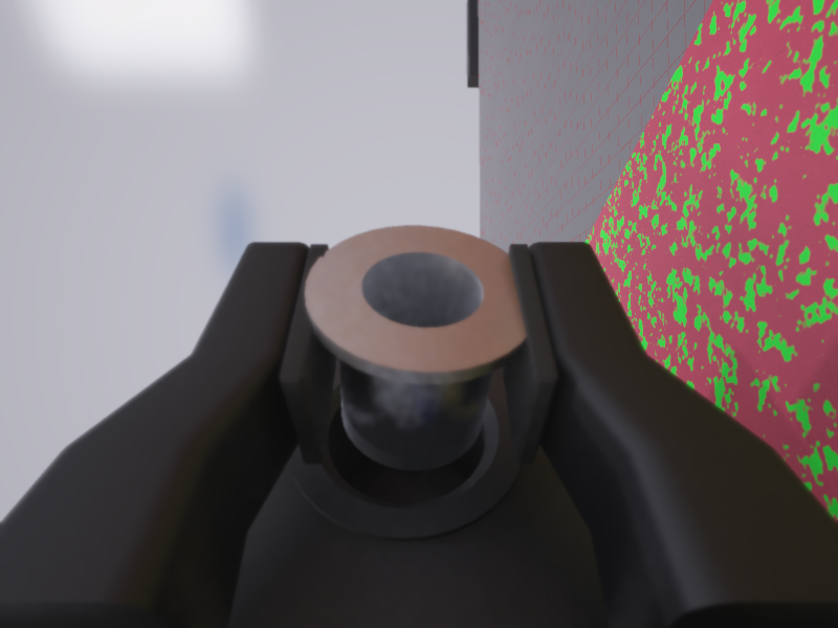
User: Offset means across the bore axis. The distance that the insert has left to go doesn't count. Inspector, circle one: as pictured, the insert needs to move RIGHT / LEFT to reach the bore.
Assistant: Left
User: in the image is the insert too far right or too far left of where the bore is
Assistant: too far right
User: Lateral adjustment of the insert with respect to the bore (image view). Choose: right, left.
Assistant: Left
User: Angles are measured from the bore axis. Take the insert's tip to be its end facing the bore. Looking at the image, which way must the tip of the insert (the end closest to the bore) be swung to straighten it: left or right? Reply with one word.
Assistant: right
